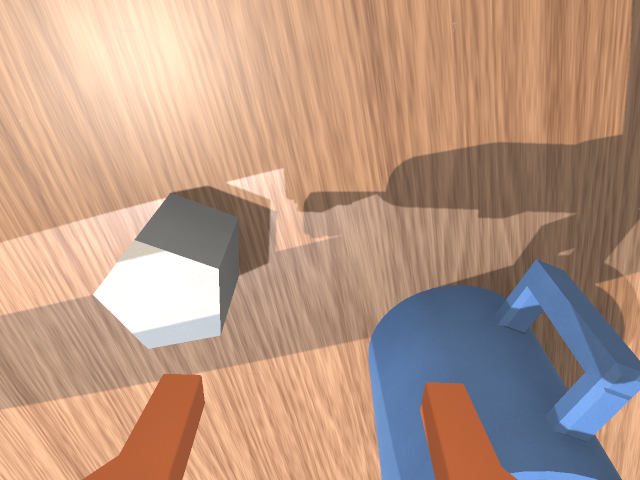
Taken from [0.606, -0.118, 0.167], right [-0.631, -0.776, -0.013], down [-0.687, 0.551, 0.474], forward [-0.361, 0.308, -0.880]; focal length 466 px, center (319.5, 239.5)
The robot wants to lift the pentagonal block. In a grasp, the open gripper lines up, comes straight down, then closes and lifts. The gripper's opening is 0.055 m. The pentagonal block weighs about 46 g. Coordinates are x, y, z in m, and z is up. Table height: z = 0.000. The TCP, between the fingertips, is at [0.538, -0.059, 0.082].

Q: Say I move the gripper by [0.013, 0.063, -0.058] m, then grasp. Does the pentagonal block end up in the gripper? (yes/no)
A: no
